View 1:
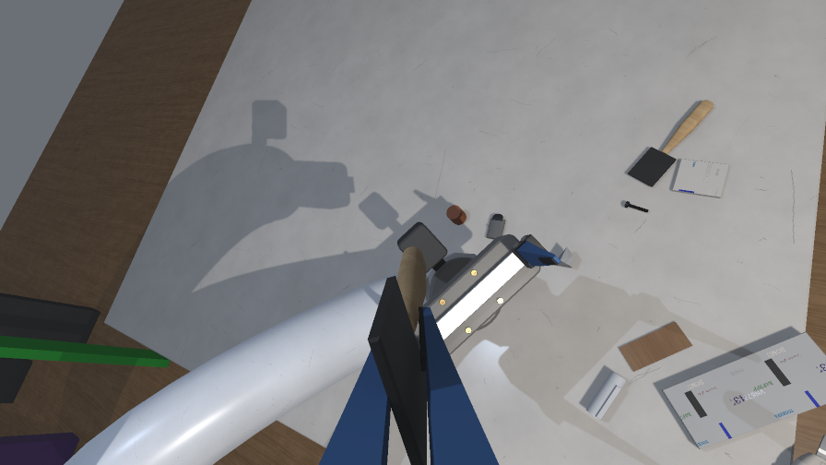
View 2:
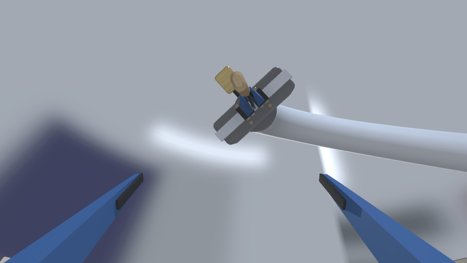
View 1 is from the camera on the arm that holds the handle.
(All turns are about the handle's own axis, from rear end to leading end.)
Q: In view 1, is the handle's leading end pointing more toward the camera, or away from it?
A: Away
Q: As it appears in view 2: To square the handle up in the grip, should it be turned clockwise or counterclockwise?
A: Counterclockwise
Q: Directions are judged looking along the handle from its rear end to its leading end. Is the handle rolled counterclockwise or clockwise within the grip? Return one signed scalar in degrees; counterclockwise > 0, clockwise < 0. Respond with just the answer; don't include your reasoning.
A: 17
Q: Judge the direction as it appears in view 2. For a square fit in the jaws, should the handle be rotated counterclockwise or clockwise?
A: Counterclockwise
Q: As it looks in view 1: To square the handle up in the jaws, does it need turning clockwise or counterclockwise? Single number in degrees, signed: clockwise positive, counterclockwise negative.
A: 17
